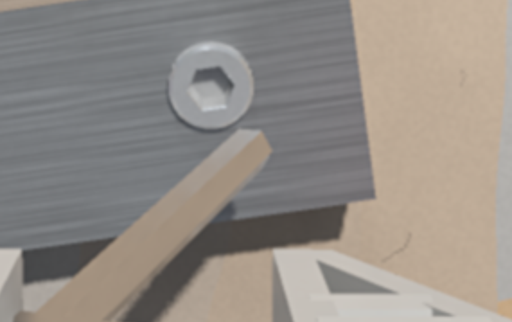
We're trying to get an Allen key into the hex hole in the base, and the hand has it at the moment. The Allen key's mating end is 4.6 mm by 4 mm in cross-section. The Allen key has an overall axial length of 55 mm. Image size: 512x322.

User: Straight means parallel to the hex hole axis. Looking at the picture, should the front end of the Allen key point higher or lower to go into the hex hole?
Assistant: lower
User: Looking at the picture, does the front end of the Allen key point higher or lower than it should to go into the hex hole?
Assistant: higher
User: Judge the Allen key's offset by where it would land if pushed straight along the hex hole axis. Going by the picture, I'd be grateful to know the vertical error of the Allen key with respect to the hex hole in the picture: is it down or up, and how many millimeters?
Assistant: Down, 1 mm
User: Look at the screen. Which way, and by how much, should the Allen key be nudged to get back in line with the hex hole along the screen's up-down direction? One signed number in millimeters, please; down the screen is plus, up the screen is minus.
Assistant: -1 mm
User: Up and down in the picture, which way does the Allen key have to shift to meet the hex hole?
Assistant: Up
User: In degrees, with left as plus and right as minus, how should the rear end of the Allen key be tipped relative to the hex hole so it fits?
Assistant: -19.1°
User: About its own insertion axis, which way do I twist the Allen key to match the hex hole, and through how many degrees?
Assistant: Counterclockwise, through 8.6 degrees.
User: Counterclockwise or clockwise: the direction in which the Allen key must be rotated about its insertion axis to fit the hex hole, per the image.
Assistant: counterclockwise
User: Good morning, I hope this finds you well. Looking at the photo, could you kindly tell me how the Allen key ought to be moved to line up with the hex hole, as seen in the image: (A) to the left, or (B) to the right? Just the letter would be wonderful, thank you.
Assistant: A
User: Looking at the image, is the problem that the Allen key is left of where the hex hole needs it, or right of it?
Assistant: It's right of it.
